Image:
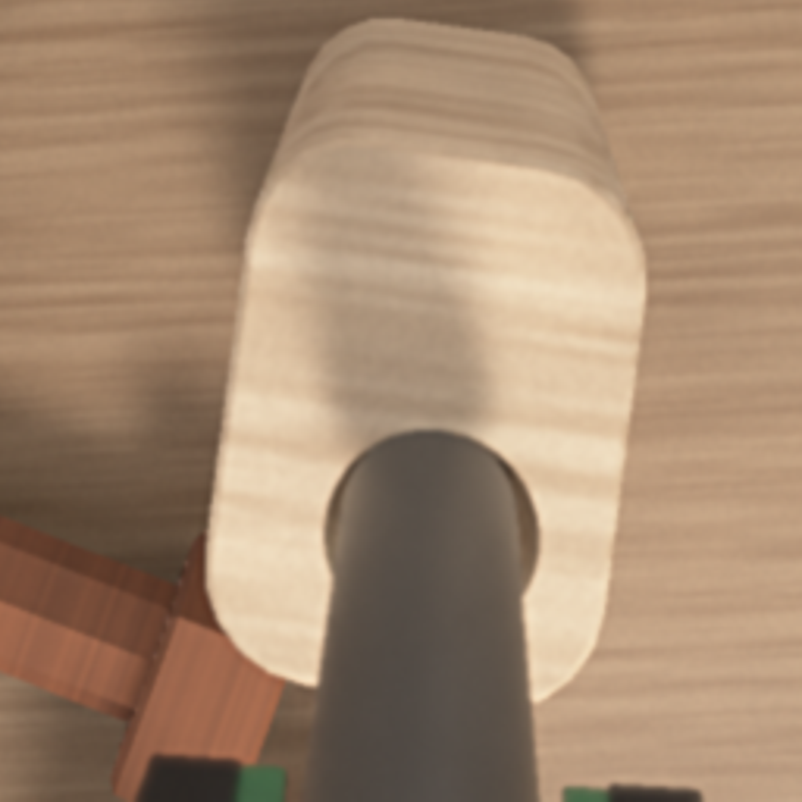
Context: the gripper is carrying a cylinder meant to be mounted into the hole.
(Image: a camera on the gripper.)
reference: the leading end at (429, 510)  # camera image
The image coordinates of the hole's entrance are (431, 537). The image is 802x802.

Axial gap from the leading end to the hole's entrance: 5.3 mm

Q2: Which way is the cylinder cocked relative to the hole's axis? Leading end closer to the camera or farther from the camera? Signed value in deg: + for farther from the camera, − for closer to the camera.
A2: 1
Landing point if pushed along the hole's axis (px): (430, 483)
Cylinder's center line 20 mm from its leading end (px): (425, 624)
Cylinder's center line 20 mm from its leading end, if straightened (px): (424, 630)
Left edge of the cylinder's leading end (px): (359, 506)

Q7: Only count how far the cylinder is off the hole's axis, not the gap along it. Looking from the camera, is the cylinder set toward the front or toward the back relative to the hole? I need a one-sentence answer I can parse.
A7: It is set toward the front.
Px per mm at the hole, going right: 11.4
